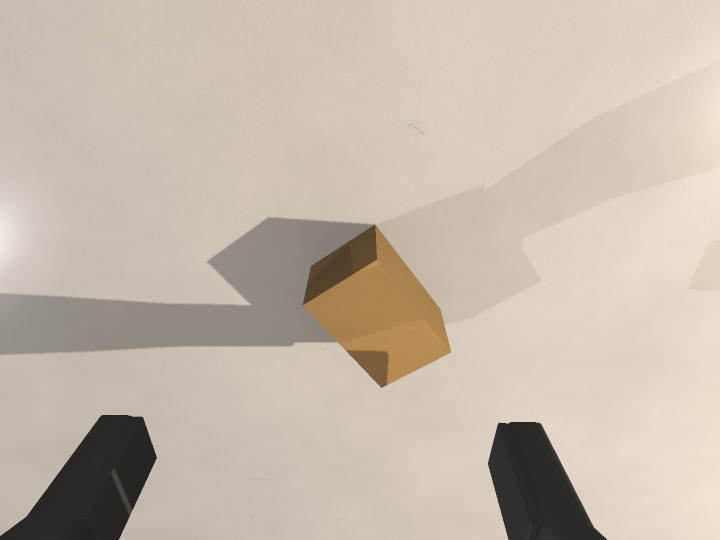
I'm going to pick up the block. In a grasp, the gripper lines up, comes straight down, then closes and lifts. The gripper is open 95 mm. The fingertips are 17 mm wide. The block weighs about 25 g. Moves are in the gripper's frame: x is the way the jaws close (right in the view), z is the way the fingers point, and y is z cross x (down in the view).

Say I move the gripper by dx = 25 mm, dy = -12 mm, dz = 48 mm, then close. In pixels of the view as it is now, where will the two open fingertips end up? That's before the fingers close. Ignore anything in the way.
(269, 304) and (534, 309)

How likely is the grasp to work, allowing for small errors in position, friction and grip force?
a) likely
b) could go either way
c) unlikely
a

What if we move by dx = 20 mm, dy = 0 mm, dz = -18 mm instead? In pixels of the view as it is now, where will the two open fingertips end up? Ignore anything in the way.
(203, 501) and (595, 508)

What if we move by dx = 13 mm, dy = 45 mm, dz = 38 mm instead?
(248, 433) and (482, 437)
